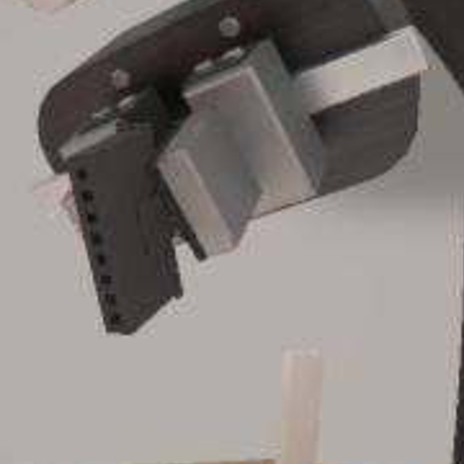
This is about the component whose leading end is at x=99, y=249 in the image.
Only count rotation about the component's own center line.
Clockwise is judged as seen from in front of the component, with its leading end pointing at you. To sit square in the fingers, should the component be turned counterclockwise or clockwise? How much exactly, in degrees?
15 degrees counterclockwise
